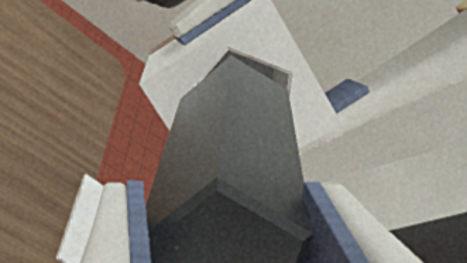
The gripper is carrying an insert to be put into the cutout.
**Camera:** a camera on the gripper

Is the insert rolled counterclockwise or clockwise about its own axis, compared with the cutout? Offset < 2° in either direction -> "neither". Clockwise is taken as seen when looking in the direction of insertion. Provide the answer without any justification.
clockwise

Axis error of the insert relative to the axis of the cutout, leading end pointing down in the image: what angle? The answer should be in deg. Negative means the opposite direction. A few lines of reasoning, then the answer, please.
Leading end at [234, 109]
50 mm back along its center line: [228, 188]
If it were straight, that would be at [244, 183]
The difference has a component of 5.8 px down in the image
At about 5.43 px/mm, that's 5.8 / 5.43 = 1.1 mm
Its rear end leans asin(1.1 / 50) = 1° that way, so its leading end points up in the image
Final answer: -1

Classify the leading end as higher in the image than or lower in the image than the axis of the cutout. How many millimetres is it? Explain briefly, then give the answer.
Leading end at [234, 109], cutout at [240, 104]
Gap along the axis ≈ 16.4 mm
Pushed straight in, it lands at [232, 93]
Its miss has a component of 10.7 px up in the image
Scale that way ≈ 3.89 px/mm
Offset = 10.7 / 3.89 = 2.8 mm
Final answer: 2.8 mm higher
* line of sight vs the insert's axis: 16°
